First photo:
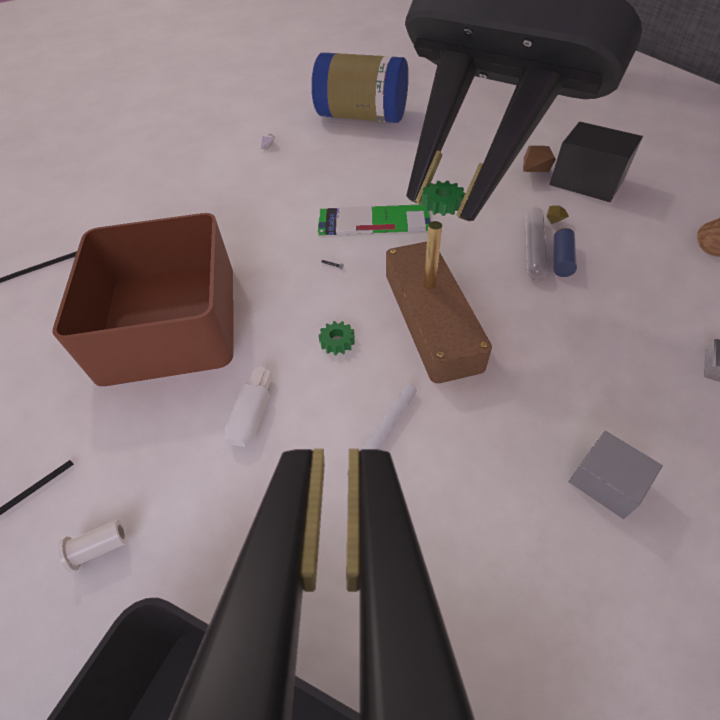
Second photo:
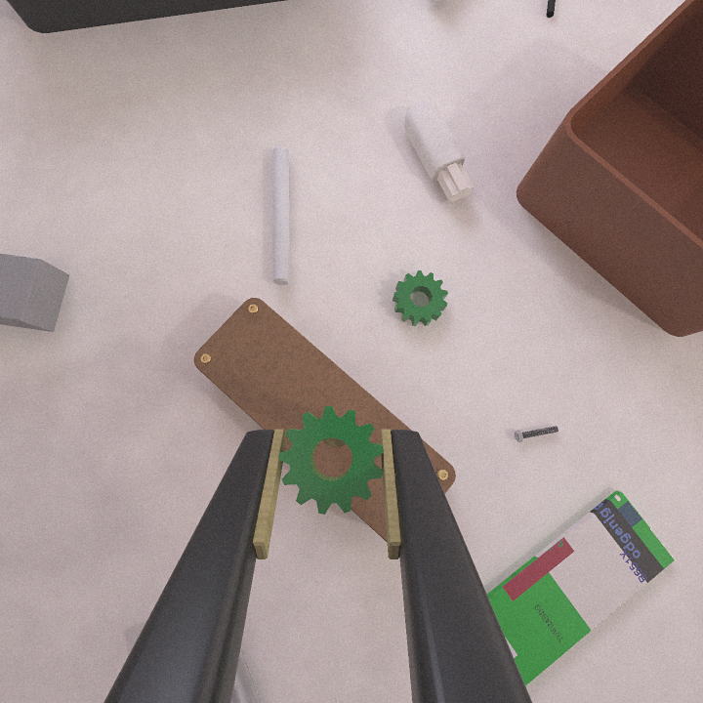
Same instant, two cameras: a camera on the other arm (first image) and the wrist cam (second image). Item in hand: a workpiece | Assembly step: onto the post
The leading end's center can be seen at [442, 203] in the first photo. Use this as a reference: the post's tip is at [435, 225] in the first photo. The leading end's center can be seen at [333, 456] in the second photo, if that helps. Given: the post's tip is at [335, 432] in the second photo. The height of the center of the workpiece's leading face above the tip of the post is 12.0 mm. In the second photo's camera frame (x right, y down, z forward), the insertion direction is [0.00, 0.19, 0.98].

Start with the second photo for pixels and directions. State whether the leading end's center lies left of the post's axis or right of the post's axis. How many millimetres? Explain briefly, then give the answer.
Leading end at [333, 456], post at [335, 432]
Gap along the axis ≈ 12.0 mm
Pushed straight on, it lands at [334, 454]
Its miss has a component of 1.0 px left
Scale that way ≈ 3.43 px/mm
Offset = 1.0 / 3.43 = 0.3 mm
=> 0.3 mm left
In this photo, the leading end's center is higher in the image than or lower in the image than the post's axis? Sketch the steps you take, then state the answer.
Leading end at [333, 456], post at [335, 432]
Gap along the axis ≈ 12.0 mm
Pushed straight on, it lands at [334, 454]
Its miss has a component of 22.0 px down in the image
Scale that way ≈ 3.51 px/mm
Offset = 22.0 / 3.51 = 6.3 mm
=> lower
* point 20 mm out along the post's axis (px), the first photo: [438, 197]
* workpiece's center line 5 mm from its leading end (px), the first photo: [443, 196]
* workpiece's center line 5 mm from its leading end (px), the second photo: [332, 458]
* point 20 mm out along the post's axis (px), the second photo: [333, 432]
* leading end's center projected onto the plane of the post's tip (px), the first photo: [440, 220]
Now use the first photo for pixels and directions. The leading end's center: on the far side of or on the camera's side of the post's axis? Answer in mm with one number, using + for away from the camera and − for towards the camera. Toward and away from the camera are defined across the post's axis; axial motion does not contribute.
+5.5
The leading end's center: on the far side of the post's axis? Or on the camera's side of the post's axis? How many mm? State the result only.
5.5 mm to the far side
